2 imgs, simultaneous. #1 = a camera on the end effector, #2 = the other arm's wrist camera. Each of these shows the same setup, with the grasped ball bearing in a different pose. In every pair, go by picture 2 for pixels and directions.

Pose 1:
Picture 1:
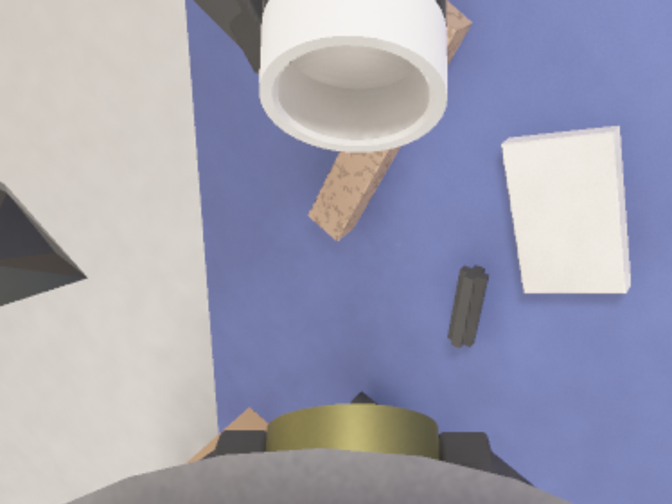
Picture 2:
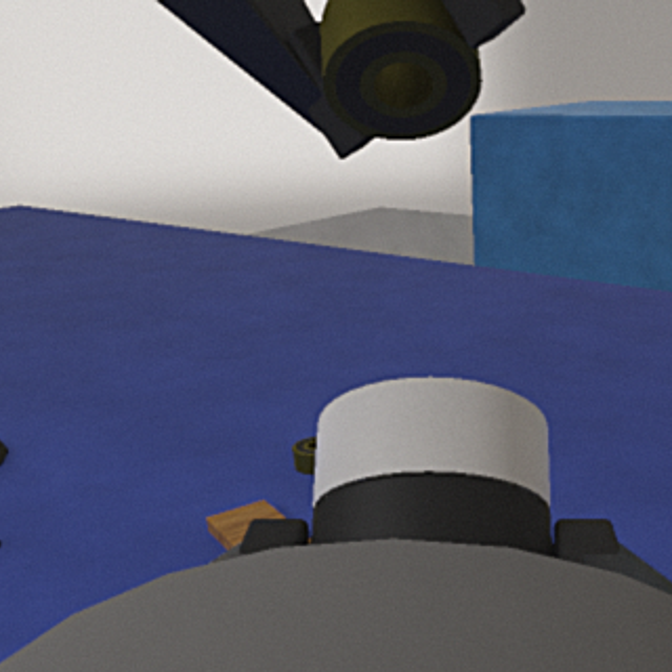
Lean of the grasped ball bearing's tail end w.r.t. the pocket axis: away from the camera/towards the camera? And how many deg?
Towards, 2°
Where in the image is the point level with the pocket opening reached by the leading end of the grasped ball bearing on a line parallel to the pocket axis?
(394, 419)
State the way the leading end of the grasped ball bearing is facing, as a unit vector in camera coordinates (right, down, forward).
[0.09, 0.95, -0.30]

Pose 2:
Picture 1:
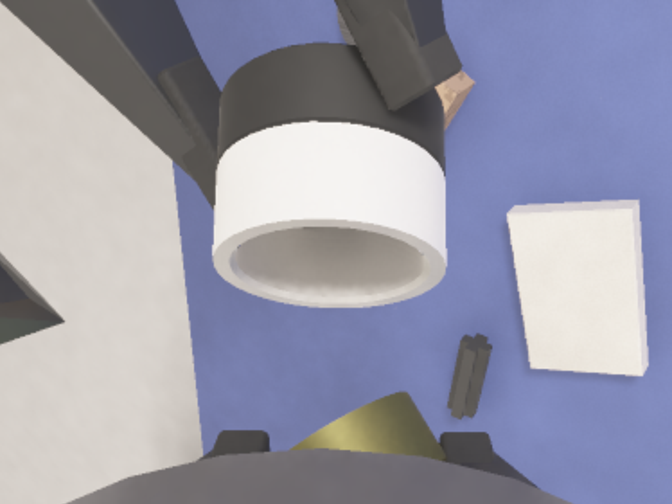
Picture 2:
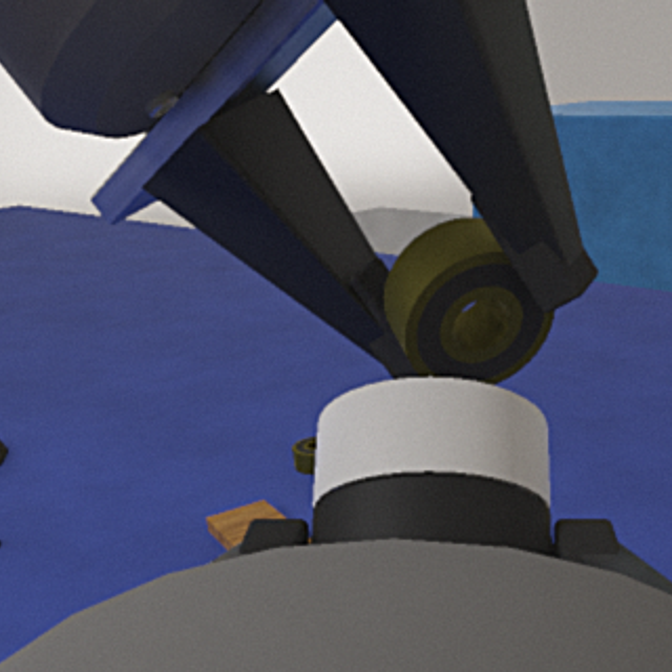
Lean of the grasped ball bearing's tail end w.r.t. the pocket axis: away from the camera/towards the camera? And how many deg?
Away, 24°
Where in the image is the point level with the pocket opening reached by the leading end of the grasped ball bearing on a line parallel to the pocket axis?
(483, 453)
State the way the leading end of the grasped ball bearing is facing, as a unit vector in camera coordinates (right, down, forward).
[0.35, 0.67, -0.65]

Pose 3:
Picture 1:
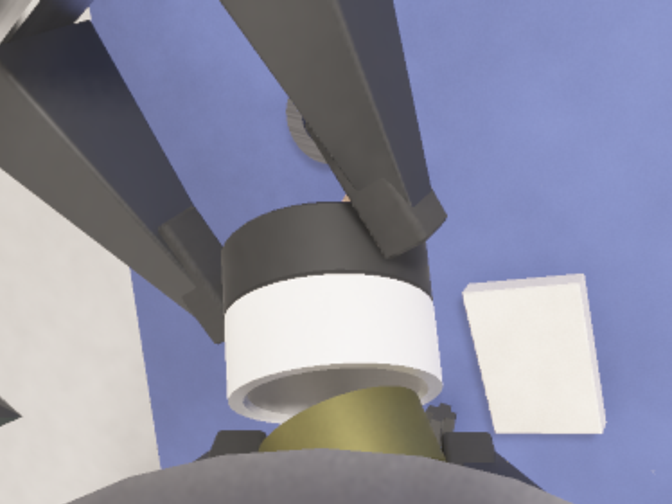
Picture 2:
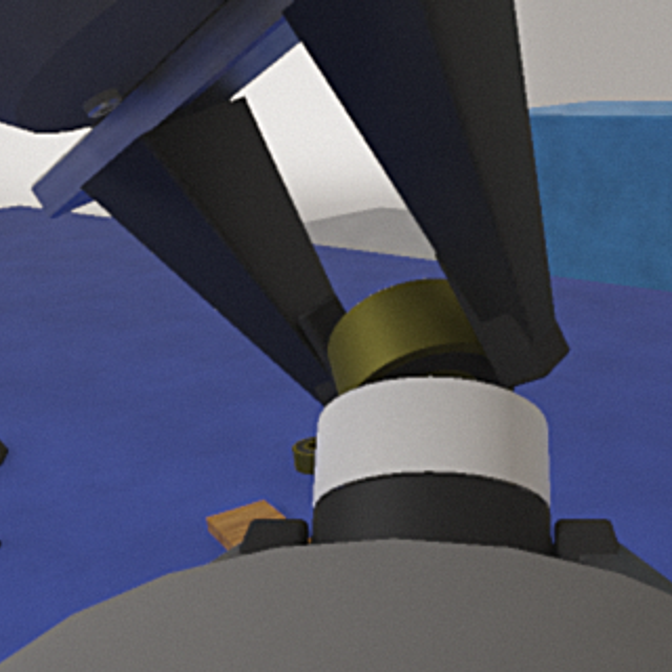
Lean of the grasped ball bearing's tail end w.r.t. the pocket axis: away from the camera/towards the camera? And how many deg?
Away, 7°
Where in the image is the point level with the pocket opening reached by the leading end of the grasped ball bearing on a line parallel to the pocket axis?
(432, 432)
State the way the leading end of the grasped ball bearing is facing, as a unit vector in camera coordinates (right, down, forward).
[0.28, 0.86, -0.42]

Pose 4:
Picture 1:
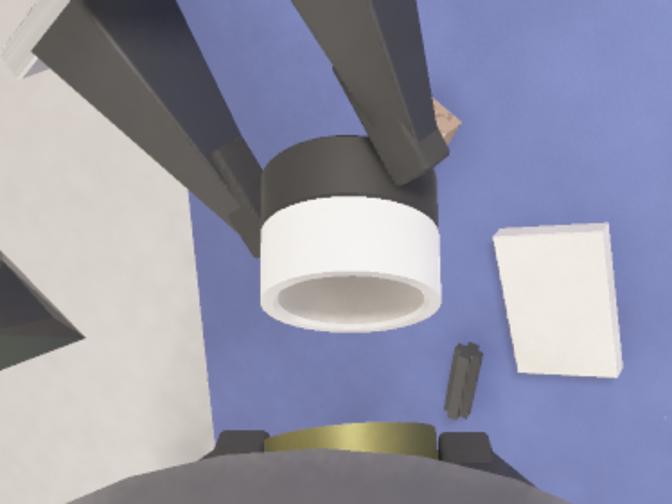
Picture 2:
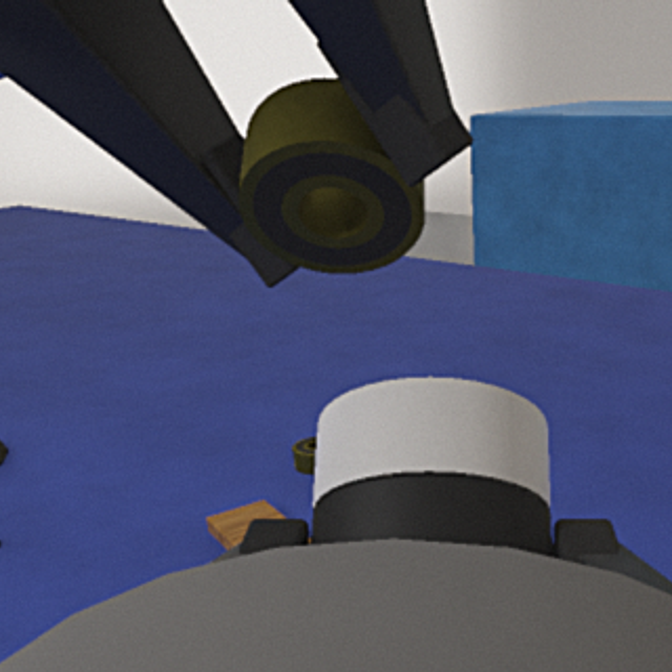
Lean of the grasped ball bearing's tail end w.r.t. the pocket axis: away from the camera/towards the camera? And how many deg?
Away, 5°
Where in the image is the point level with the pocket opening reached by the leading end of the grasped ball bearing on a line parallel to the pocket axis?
(322, 388)
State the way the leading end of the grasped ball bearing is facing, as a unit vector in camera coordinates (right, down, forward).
[0.02, 0.91, -0.42]

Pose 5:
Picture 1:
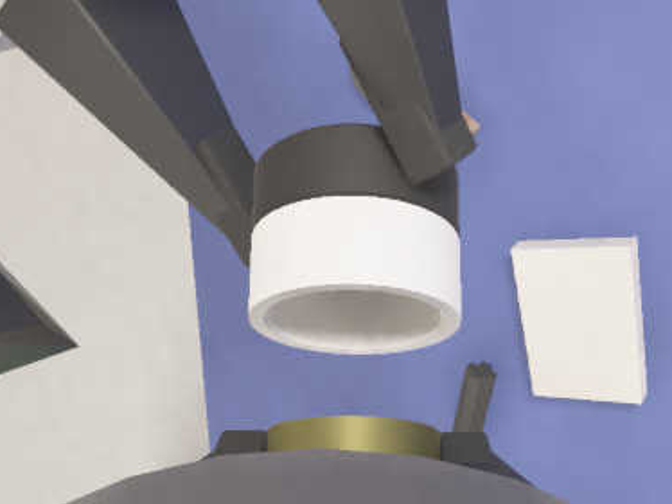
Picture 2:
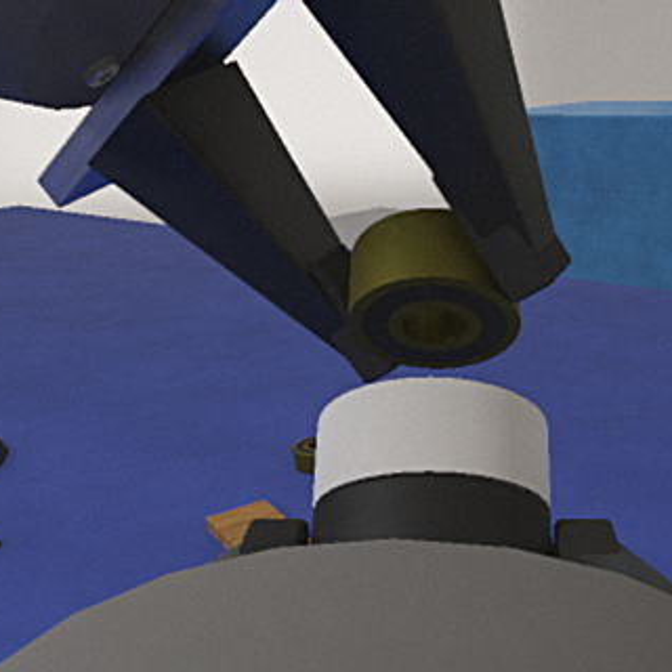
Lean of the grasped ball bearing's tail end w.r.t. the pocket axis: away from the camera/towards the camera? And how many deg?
0°
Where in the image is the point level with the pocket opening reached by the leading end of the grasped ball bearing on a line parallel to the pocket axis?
(433, 432)
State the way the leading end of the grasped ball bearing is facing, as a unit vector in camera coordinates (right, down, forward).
[0.01, 0.94, -0.35]

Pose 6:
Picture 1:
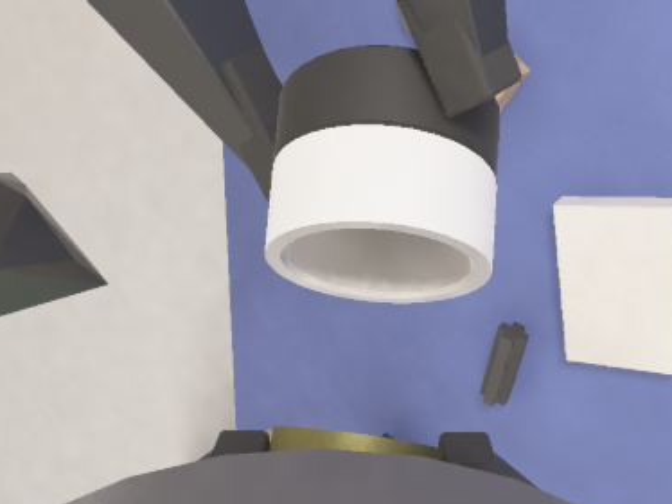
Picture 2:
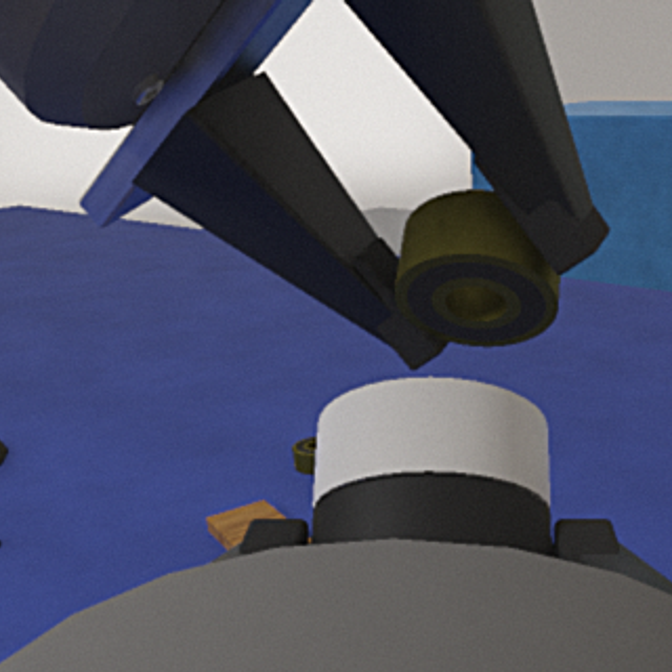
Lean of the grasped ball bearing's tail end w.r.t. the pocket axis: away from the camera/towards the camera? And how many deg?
0°
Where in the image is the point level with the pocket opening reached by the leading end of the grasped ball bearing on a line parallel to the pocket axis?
(477, 444)
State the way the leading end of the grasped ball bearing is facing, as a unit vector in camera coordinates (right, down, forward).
[-0.09, 0.93, -0.35]
